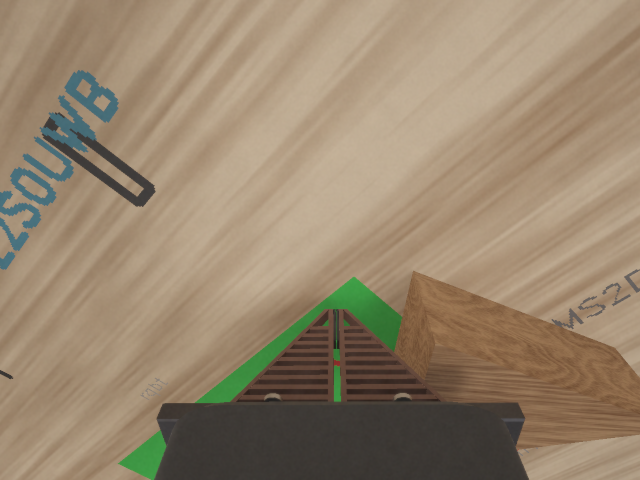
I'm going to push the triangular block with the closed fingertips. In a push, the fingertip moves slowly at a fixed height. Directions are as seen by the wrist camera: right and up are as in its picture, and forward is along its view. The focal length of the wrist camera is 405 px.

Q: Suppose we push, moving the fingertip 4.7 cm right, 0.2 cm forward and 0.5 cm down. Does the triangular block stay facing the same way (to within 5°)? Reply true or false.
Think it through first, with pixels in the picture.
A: The push goes from (336, 313) to (454, 325).
In the picture, it goes mostly right.
The center of mass is at (486, 372). Projected to the push's height, it's at (479, 357).
The push's line passes above the center of mass.
Pushing right, above the center of mass, turns it clockwise.
Answer: false
